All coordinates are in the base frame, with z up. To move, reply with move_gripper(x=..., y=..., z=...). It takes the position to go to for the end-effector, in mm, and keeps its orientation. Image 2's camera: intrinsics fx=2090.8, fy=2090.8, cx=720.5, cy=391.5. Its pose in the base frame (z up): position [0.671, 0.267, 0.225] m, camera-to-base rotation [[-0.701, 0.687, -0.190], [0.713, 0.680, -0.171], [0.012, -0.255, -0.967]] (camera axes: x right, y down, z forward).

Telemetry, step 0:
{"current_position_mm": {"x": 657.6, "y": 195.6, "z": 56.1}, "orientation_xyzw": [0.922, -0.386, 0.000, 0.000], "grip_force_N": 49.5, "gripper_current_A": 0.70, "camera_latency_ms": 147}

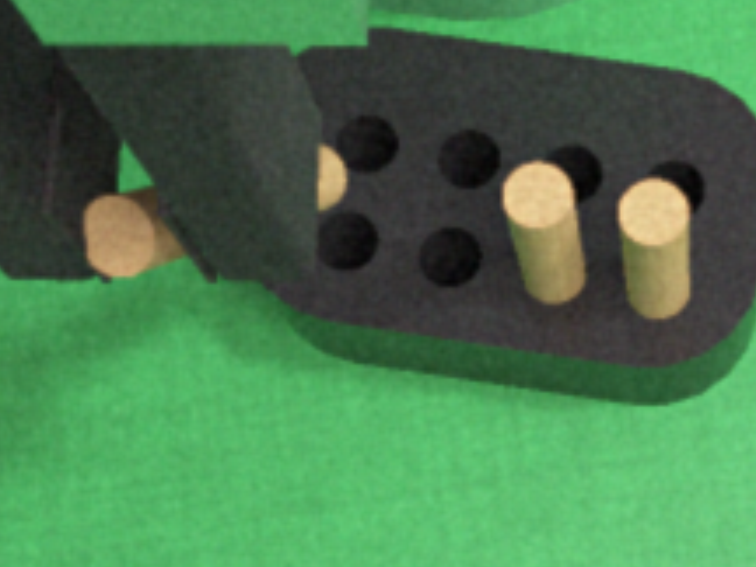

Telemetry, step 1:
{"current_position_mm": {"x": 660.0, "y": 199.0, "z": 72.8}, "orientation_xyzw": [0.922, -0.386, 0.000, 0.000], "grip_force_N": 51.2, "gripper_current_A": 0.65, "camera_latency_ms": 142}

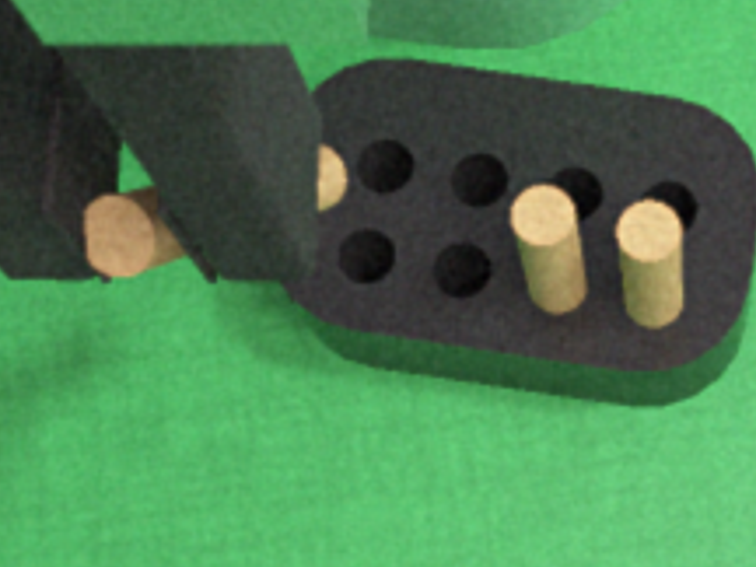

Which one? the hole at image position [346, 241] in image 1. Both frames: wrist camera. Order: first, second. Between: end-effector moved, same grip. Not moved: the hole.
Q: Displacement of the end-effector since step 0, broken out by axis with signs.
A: {"x": 2.4, "y": 3.4, "z": 16.7}
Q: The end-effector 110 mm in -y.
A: move_gripper(x=660.0, y=89.0, z=72.8)
